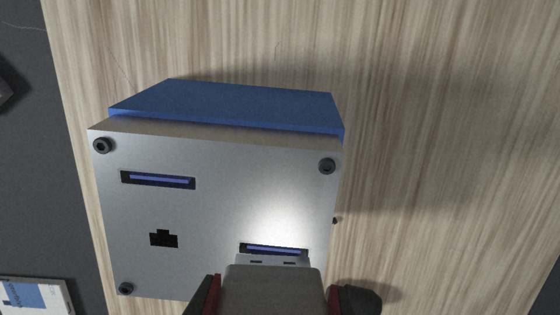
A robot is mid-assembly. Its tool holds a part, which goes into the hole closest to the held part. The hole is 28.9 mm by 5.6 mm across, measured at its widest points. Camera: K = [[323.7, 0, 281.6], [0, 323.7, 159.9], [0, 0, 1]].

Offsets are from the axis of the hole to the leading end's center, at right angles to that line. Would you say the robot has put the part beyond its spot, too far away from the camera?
No

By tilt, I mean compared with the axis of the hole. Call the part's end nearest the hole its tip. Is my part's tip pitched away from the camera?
Yes.

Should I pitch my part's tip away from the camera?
No.

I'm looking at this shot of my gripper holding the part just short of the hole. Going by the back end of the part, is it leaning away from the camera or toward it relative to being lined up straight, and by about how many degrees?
Toward the camera, 4.7°

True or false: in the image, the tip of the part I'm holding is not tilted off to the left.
False

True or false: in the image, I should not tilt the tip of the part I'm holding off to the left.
True

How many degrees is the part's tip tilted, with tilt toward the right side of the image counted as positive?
-4.3°
